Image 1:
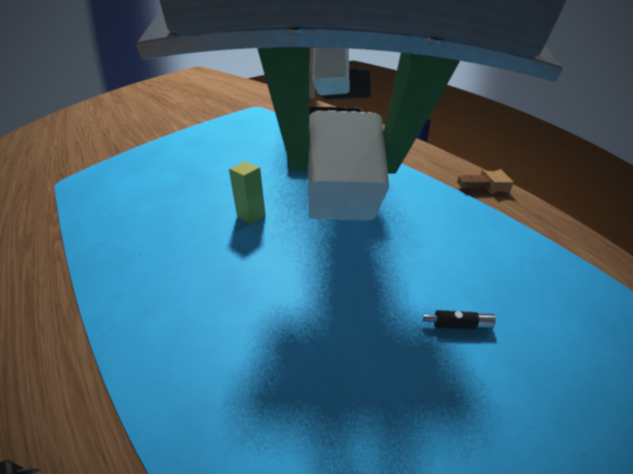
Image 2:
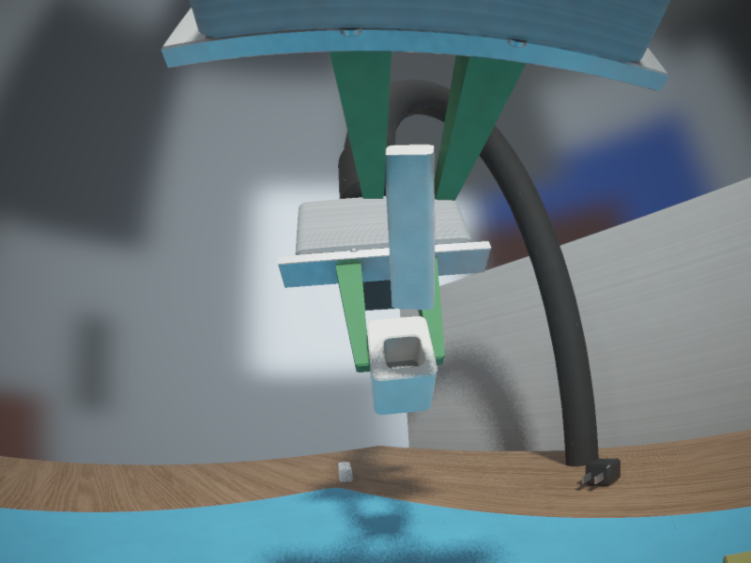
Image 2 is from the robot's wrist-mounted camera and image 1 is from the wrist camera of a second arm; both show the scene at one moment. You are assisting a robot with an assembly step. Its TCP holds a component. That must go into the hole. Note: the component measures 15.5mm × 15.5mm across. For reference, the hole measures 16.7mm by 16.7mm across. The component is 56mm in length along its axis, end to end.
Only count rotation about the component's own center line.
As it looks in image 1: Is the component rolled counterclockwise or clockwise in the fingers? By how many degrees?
10° counterclockwise
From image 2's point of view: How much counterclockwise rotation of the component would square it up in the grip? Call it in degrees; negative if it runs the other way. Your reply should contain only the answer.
10
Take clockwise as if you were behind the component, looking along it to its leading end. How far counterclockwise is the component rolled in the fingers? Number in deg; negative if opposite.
-10
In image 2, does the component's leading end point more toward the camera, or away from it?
Away
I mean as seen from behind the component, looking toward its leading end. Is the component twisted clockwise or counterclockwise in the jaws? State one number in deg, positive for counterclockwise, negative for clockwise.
-10
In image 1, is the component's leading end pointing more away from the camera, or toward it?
Toward
